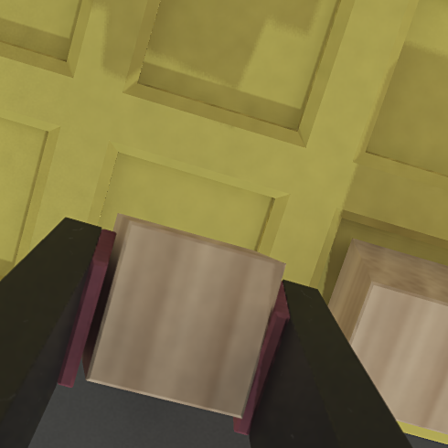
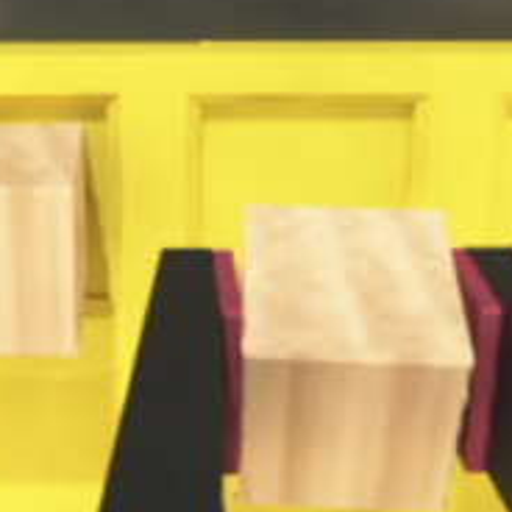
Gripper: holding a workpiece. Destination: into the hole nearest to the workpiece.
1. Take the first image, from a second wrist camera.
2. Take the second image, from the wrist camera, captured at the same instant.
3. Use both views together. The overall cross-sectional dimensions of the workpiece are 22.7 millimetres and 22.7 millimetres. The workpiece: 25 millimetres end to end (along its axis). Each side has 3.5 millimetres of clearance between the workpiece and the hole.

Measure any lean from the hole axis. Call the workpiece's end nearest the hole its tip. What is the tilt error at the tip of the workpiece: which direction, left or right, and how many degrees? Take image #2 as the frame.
Right, 9.3°
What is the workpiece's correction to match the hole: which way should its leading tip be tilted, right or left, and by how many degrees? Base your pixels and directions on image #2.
Left, 9.3 degrees
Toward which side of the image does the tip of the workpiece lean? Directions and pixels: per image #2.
Right
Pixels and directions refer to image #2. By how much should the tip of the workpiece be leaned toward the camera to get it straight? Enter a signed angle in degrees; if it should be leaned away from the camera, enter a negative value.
-12.4°
